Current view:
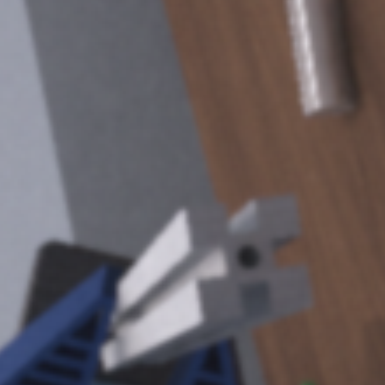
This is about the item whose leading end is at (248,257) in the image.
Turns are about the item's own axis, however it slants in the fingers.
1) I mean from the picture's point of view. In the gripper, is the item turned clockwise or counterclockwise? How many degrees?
counterclockwise, 22.2°
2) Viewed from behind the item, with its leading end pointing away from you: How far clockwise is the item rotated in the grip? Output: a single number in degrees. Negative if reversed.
22.2
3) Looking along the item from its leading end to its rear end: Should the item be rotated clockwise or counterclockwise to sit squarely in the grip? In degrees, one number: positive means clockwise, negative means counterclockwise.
22.2
